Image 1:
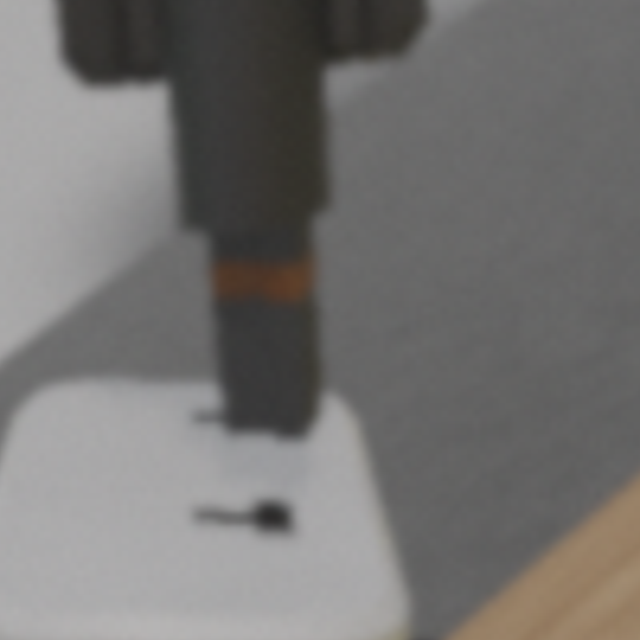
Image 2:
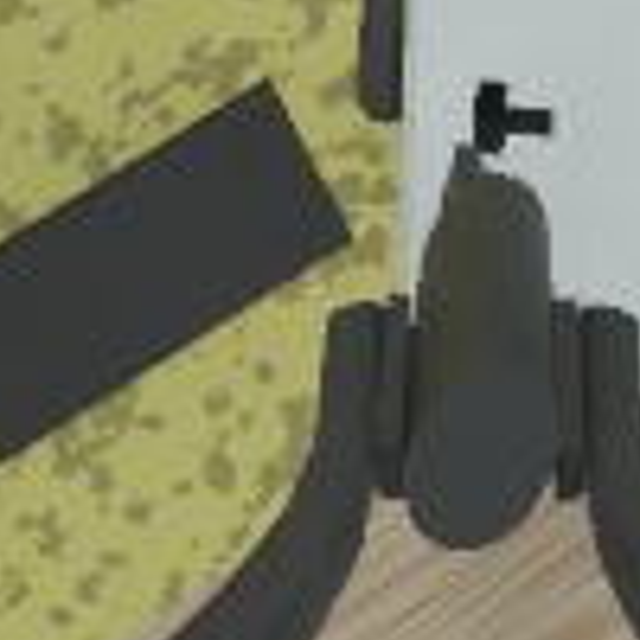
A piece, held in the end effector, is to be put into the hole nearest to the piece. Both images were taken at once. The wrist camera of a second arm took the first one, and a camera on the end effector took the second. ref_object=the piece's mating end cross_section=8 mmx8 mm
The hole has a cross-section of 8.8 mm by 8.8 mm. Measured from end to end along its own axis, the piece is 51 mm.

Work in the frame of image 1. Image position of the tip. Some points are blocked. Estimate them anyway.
(271,432)
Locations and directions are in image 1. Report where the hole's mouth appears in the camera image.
(243,517)
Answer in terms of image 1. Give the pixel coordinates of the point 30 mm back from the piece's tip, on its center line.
(245,60)
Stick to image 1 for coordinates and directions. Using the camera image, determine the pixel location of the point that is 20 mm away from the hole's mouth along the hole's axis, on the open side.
(251,280)
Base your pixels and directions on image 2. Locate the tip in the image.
(484,178)
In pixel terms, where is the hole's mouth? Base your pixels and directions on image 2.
(513,120)
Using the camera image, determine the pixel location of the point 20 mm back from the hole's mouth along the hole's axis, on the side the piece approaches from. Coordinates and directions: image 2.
(494,197)
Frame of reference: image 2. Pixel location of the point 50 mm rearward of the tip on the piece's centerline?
(480,454)
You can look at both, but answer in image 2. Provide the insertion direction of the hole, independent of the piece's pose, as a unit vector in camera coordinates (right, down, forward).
[0.14, -0.52, 0.84]
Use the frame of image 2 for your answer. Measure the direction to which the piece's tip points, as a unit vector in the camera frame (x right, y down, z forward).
[0.04, -0.57, 0.82]
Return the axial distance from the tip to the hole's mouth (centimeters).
0.61 cm
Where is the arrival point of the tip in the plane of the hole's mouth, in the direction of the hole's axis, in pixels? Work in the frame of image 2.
(490,155)
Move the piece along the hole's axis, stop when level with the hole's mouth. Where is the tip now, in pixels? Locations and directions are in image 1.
(268,500)
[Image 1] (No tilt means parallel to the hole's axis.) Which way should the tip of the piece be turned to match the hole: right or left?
Left
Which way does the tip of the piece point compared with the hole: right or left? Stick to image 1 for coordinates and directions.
Right
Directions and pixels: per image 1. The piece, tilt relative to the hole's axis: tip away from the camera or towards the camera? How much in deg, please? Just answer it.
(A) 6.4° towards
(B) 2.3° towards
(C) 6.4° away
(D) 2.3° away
B
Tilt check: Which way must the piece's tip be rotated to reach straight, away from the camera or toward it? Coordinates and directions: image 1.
The tip must be rotated 2.3° away from the camera.
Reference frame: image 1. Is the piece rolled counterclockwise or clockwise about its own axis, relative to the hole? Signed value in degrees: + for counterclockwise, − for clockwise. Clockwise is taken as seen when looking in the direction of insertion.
-13.1
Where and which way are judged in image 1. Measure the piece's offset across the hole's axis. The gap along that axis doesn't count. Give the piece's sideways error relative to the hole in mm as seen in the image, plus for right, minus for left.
+2.1 mm
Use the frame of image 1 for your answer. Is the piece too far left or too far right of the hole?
right
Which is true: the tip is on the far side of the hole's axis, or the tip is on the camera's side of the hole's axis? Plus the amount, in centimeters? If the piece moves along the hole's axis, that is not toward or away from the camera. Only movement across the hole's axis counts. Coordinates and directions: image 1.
Far side, 0.46 cm
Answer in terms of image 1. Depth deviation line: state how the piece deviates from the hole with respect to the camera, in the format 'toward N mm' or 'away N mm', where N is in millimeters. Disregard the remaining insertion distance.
away 4.6 mm
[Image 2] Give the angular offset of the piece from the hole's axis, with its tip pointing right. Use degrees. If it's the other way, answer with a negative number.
-6.6
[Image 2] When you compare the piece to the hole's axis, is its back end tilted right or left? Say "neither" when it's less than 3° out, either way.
Right
